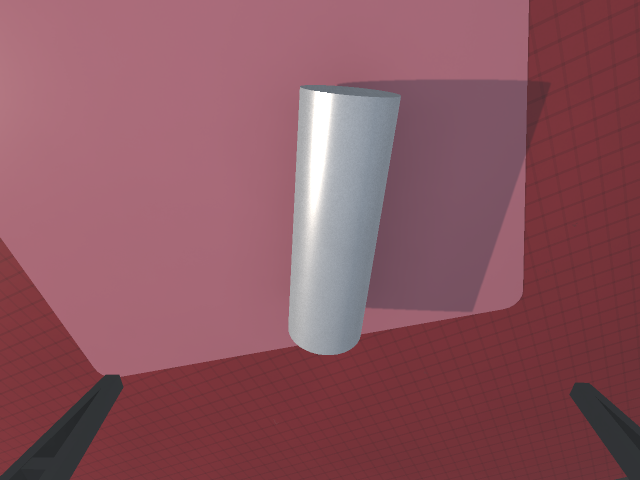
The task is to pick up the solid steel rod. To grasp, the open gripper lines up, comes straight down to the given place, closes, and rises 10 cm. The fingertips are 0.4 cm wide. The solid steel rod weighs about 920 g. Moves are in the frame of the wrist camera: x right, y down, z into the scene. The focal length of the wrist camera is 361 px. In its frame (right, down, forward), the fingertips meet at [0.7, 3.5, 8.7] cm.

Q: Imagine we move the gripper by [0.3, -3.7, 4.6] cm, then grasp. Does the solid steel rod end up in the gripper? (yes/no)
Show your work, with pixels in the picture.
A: Open fingertips: [198, 231] and [492, 236]
Their height above the table: 4.0 cm
Way in: clear.
Between the pads: nothing. They close 0.4 cm short of it.
Answer: no

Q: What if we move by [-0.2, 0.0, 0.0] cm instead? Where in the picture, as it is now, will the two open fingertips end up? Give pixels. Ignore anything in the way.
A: [114, 381] and [564, 388]

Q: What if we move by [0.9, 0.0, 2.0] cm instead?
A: [187, 354] and [554, 361]

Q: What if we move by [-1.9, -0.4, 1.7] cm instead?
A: [89, 342] and [464, 348]
